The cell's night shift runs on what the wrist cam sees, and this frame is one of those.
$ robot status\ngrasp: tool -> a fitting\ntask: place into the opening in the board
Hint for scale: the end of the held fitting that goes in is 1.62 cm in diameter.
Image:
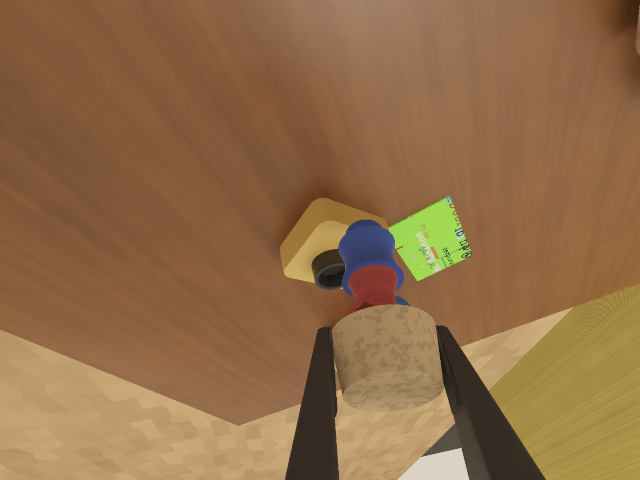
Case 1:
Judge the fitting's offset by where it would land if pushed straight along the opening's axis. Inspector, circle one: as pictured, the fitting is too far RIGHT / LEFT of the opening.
Right
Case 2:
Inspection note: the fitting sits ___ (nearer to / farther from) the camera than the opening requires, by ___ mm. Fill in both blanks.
Nearer to, 27 mm
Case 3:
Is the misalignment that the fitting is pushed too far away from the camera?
No
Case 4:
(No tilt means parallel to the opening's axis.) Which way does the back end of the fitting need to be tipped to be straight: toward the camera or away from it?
The back end needs to be tipped away from the camera.
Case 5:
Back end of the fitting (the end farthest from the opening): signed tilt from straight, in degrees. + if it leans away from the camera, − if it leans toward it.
-5°
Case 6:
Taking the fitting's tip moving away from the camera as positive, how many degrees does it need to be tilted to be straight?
-5°
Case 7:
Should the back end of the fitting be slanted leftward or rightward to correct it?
It should be slanted rightward.
